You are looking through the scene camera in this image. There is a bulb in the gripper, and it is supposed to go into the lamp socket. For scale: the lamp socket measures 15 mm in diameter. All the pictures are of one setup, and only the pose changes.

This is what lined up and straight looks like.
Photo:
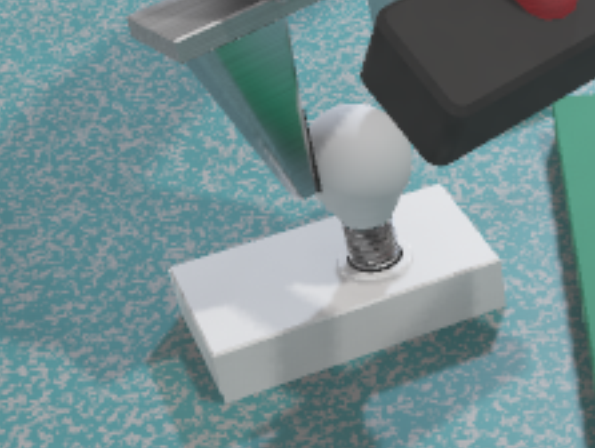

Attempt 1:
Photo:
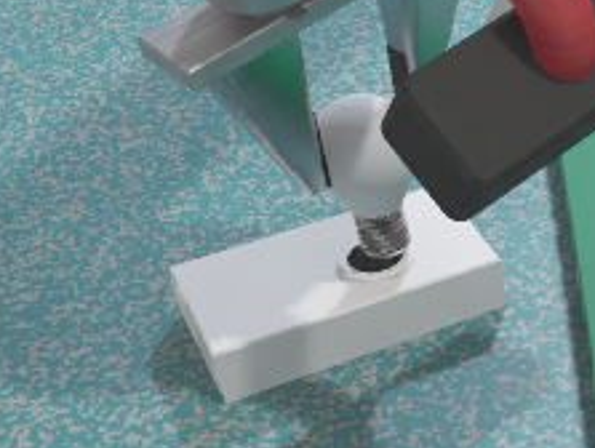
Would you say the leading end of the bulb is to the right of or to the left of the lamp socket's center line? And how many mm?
4 mm right
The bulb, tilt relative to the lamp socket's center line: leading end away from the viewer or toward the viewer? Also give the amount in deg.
1° away
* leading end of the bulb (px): (386, 243)
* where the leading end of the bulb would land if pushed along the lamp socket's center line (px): (387, 250)

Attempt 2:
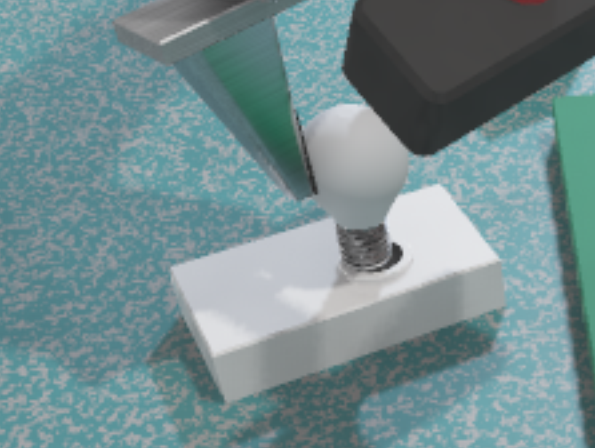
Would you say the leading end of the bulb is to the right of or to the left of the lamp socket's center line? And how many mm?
2 mm left
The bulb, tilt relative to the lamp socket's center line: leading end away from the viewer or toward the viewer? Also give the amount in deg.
1° away
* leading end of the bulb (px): (366, 256)
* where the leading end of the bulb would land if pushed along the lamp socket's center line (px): (367, 258)
